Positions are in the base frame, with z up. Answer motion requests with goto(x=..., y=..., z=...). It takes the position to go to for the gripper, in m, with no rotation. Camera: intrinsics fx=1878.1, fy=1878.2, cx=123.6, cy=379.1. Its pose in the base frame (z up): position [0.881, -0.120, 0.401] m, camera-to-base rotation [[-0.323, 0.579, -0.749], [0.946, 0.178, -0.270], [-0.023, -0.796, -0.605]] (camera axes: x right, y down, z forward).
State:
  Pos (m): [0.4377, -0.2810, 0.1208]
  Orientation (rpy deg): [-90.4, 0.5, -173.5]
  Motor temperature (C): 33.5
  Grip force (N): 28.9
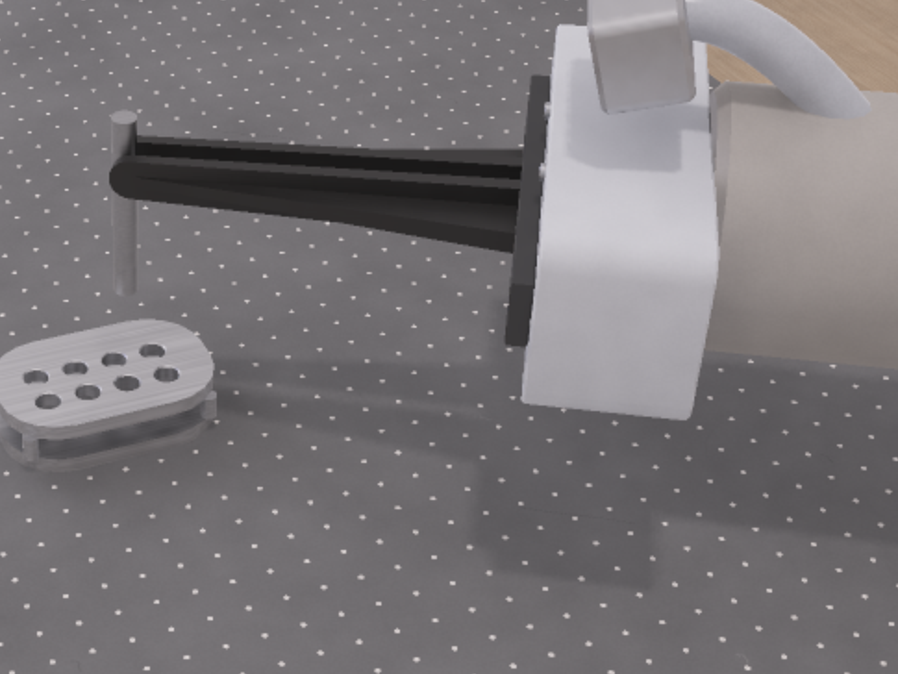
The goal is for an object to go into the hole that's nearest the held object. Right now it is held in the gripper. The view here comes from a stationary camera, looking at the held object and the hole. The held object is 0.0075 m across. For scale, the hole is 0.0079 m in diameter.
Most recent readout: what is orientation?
[-90.4, 0.5, -173.5]
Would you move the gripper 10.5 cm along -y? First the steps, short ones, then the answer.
Now at [0.4377, -0.2810, 0.1208]
Move by [0.0000, -0.1050, 0.0000]
x: 0.4377 + 0.0000 = 0.4377
y: -0.2810 - 0.1050 = -0.3860
z: 0.1208 + 0.0000 = 0.1208
Final answer: goto(x=0.4377, y=-0.3860, z=0.1208)
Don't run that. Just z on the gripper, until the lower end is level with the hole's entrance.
goto(x=0.4377, y=-0.2810, z=0.0938)
